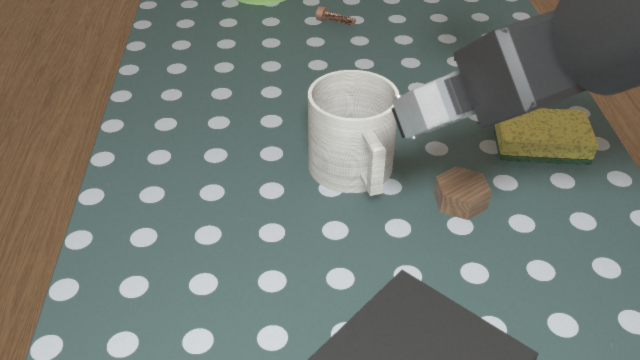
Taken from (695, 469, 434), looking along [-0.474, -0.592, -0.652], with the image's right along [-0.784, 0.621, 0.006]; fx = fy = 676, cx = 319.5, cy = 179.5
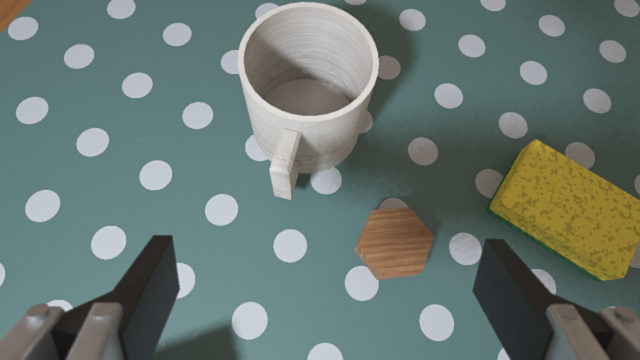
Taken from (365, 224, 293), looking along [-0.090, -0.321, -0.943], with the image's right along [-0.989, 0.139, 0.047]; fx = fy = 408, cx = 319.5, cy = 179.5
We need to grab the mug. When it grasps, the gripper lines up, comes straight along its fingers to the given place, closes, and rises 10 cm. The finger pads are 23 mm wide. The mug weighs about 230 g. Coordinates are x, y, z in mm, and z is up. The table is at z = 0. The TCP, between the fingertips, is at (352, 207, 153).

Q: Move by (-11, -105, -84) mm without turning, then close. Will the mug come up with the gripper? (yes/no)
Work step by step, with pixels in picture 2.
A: Open fingertips: (229, 108) and (395, 113)
Their height above the table: 68 mm
Way in: clear.
The fingers overlap it by 24 mm from their tips.
Width at the pads: 74 mm
Once gripped, the pads press on it about 30° from head-on.
Weight: about 230 g
Center of mass: (305, 107)
The pads can hold that.
Answer: yes
